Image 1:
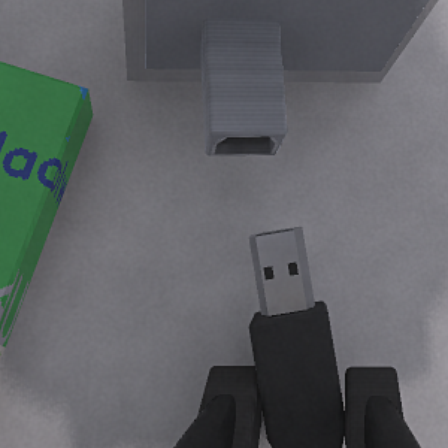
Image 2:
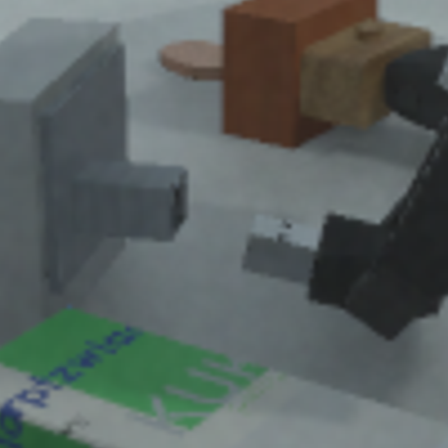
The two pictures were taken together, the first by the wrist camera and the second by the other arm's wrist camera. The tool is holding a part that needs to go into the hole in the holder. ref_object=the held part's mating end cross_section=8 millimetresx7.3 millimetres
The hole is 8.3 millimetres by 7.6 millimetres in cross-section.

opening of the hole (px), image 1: [245, 145]
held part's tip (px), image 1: [275, 230]
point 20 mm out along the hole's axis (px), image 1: [253, 286]
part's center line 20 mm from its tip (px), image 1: [297, 364]
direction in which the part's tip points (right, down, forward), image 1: [-0.16, -0.99, 0.03]
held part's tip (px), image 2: [248, 239]
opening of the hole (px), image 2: [179, 204]
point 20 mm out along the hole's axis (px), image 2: [294, 215]
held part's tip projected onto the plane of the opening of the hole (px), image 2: [187, 233]
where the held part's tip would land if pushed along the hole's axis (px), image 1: [270, 161]

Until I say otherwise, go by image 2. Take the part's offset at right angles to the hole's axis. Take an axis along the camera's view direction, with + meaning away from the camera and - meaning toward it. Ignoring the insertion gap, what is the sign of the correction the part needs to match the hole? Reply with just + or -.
-

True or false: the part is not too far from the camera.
False

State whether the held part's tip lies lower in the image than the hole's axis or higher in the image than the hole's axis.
lower

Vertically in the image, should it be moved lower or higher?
Higher

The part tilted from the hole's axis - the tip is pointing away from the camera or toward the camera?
toward

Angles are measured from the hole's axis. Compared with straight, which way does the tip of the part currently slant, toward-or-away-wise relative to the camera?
Toward the camera

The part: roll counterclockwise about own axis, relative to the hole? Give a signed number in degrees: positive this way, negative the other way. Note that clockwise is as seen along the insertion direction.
12

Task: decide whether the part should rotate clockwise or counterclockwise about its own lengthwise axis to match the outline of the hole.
clockwise

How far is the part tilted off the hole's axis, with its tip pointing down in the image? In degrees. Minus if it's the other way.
-8

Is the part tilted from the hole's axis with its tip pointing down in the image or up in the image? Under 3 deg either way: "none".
up
